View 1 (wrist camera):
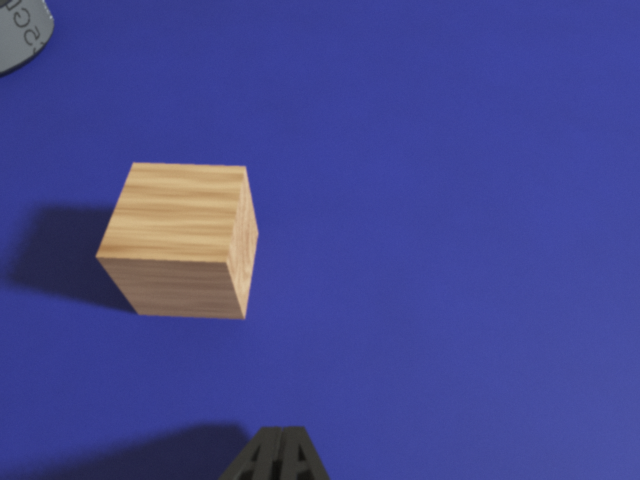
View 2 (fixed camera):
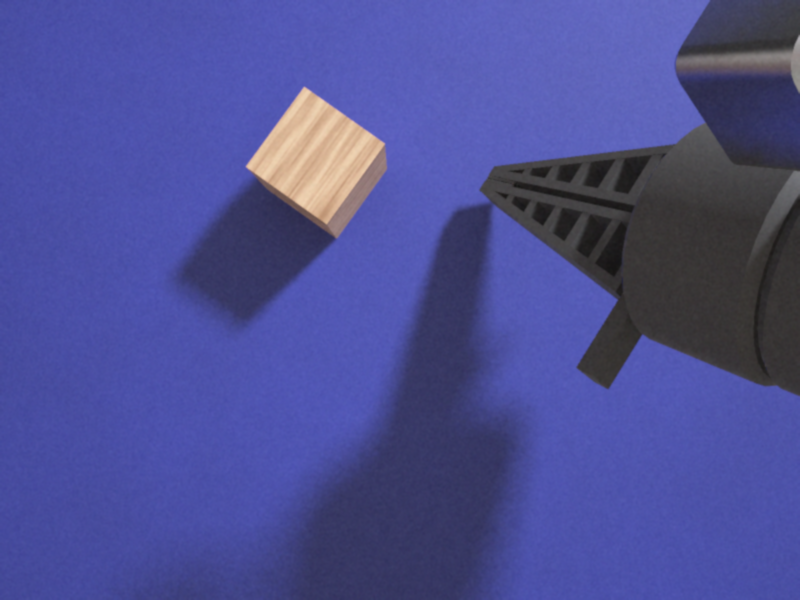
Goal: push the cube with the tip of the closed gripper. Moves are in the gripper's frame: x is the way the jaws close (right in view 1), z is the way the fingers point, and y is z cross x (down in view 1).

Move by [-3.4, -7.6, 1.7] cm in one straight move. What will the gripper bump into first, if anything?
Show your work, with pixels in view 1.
Path of the gripper's tip: [283, 448] to [168, 166]
Height above the table: 1.0 cm to 4.5 cm
After 4.6 cm, a finger hits the cube at [228, 267].
Answer: The cube
